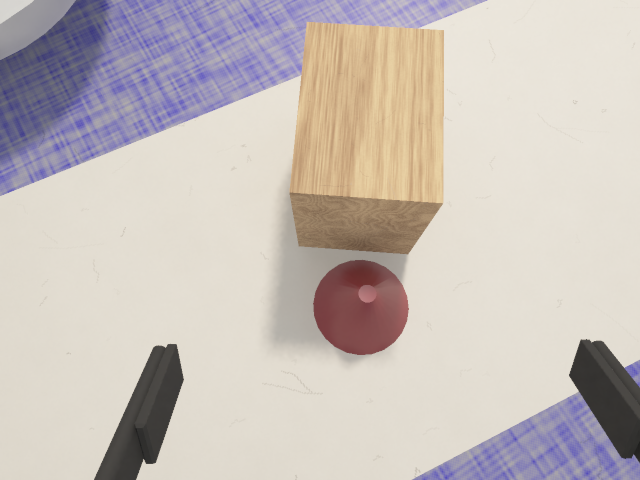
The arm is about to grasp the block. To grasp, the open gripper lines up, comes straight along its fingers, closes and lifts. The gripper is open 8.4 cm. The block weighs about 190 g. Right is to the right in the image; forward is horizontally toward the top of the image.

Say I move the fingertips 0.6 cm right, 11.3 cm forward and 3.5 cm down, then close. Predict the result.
The fingers miss it, and close on air.

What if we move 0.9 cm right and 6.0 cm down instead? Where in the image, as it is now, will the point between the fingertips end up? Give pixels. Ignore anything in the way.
(384, 366)

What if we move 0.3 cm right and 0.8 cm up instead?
(394, 357)
